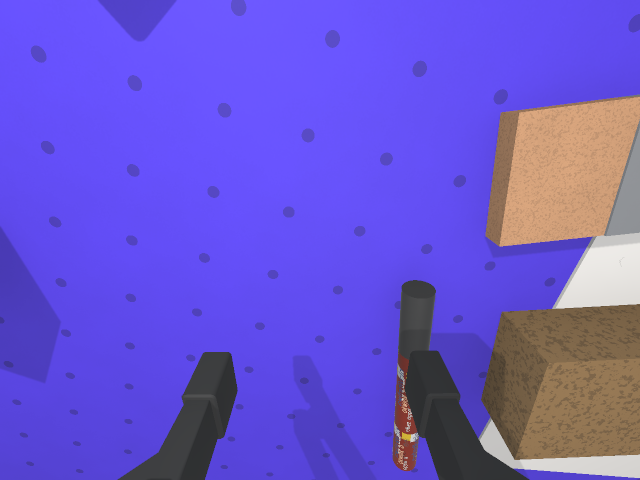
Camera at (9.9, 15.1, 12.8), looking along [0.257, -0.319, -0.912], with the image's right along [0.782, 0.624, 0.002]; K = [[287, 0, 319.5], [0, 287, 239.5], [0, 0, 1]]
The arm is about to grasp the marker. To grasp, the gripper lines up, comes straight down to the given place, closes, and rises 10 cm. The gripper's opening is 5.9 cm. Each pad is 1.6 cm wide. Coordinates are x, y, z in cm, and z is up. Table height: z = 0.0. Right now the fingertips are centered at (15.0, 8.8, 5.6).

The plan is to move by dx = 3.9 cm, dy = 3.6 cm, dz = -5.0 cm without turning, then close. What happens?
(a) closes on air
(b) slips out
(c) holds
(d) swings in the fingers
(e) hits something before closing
c

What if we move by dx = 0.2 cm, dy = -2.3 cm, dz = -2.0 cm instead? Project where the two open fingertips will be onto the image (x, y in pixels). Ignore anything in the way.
(224, 366) and (360, 365)

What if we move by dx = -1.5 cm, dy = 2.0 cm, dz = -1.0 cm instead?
(236, 293) and (410, 292)

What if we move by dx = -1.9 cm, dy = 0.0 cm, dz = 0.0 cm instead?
(185, 347) and (365, 346)

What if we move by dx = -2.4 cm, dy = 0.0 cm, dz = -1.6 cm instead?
(190, 307) and (349, 306)

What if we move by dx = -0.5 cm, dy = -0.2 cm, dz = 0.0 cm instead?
(219, 369) and (392, 368)

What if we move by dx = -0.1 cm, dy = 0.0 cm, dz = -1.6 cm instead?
(242, 337) and (393, 336)
